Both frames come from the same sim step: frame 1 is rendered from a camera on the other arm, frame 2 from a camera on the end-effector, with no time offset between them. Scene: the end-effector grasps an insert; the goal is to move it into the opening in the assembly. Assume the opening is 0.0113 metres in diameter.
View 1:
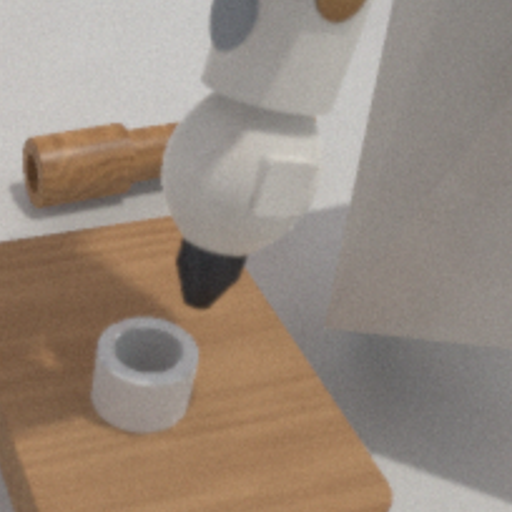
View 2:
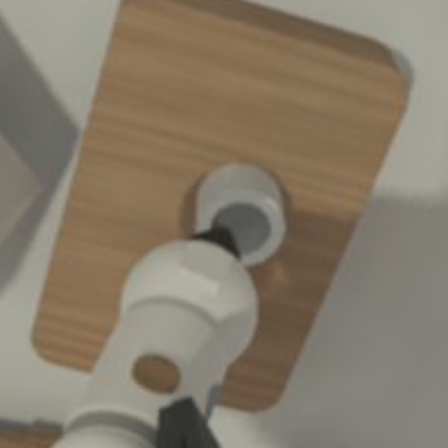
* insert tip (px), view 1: (196, 303)
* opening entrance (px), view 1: (148, 348)
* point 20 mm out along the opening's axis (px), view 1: (166, 244)
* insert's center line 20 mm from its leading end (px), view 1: (240, 171)
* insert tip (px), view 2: (221, 236)
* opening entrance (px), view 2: (240, 229)
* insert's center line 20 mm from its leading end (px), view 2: (189, 307)
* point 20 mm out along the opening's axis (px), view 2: (243, 287)
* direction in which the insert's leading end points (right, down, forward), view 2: [0.28, -0.56, 0.78]
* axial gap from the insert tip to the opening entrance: 11.0 mm
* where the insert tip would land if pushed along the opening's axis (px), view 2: (220, 206)
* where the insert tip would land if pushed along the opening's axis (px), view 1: (184, 358)
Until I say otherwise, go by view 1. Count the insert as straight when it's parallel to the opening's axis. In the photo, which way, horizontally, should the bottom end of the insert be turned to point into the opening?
Right
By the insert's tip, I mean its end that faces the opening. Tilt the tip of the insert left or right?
Right
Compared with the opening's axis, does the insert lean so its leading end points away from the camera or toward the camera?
toward
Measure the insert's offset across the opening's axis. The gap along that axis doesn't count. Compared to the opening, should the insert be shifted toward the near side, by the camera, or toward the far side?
Toward the far side, 0.8 mm.
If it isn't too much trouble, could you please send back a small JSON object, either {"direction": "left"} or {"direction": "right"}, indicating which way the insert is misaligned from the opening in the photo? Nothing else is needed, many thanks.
{"direction": "right"}
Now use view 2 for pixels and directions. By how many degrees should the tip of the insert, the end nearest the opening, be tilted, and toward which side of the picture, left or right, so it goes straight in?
15° to the left
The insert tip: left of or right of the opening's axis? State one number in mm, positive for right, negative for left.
-3.4
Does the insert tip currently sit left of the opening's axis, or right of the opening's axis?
left
